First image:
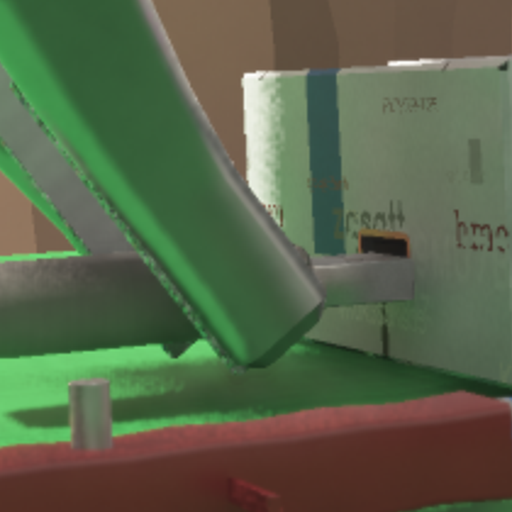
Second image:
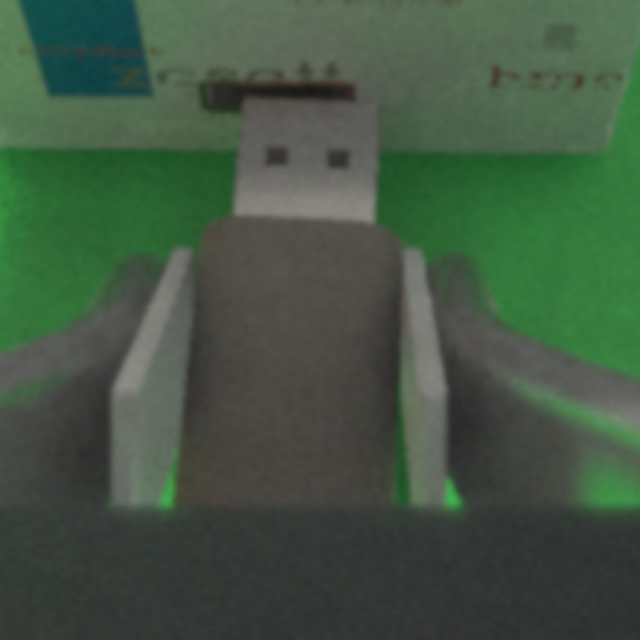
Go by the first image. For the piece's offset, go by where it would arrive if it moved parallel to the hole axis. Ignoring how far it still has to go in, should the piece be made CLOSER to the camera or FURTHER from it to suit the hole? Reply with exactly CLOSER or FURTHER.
FURTHER
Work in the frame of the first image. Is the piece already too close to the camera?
Yes
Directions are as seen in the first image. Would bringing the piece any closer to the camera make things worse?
Yes
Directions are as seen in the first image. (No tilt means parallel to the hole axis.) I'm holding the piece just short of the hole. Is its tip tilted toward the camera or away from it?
Toward the camera.
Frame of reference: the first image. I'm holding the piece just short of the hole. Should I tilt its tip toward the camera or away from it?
Away from the camera.
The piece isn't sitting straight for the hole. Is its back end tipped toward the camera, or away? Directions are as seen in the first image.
Away
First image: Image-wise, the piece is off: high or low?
Low
